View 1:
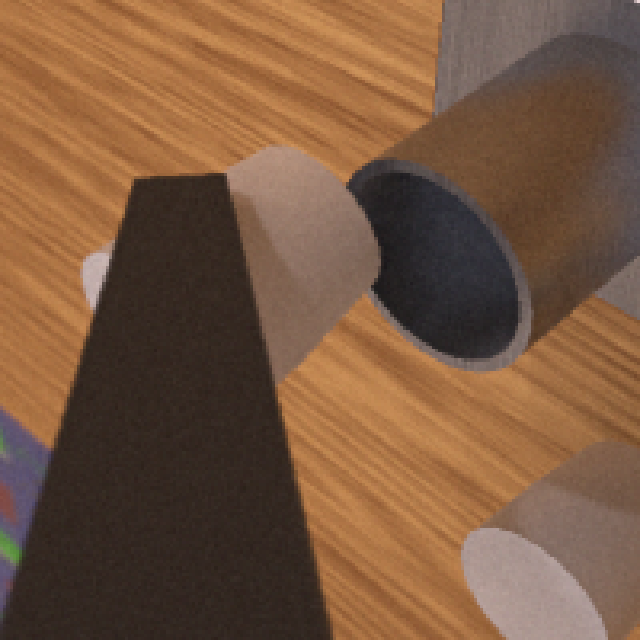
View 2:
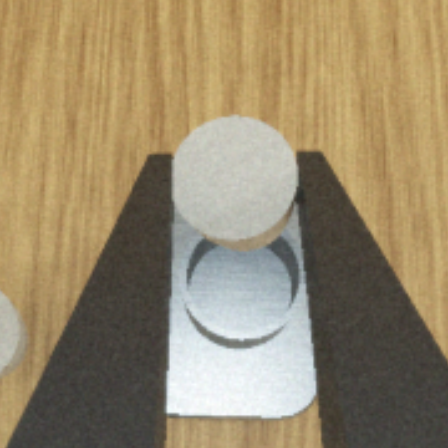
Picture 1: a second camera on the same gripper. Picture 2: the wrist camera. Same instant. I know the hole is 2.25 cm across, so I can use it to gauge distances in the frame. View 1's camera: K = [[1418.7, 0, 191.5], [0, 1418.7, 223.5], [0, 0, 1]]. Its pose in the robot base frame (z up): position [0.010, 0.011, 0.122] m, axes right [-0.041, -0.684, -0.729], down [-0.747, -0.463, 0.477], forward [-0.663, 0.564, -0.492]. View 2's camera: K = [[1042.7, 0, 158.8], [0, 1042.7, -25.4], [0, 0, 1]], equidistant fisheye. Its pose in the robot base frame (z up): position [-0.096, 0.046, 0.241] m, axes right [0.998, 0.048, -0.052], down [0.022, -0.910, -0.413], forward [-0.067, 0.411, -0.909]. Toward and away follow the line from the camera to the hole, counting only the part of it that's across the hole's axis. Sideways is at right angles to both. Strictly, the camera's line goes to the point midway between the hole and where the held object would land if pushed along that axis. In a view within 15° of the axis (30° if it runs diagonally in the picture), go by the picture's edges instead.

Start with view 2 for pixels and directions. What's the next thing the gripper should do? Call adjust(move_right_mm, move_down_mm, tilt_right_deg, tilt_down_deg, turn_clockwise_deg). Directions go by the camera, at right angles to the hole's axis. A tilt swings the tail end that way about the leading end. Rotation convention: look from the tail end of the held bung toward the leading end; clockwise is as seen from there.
adjust(-0.5, 14.0, 6, 1, 0)
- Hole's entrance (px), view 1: (430, 267)
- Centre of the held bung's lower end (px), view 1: (314, 218)
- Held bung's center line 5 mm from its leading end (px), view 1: (282, 244)
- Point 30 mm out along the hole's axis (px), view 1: (223, 426)
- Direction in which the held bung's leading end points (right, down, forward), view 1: [0.72, -0.55, 0.41]
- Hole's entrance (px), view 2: (243, 276)
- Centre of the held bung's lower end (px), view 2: (244, 204)
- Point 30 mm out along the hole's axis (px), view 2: (247, 252)
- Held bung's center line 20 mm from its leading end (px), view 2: (235, 181)
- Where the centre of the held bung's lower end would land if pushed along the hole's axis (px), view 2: (244, 207)
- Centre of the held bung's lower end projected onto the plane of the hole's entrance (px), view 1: (330, 207)
